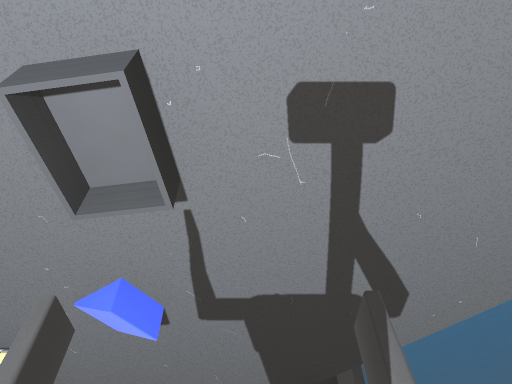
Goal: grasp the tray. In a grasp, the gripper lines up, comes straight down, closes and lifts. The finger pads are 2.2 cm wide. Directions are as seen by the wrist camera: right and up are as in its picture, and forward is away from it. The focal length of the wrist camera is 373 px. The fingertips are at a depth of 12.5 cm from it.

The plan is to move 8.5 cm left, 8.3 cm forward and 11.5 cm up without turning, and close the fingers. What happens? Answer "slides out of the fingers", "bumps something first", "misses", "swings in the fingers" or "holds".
holds

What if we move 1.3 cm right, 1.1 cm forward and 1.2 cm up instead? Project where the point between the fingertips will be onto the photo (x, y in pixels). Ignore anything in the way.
(252, 268)

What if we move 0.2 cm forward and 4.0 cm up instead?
(213, 193)

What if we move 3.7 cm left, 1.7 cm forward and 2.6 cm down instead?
(121, 367)

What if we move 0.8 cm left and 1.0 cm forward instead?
(194, 303)

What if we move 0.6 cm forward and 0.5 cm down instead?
(215, 321)

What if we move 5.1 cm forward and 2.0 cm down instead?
(225, 320)

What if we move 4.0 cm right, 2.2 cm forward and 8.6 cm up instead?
(321, 76)
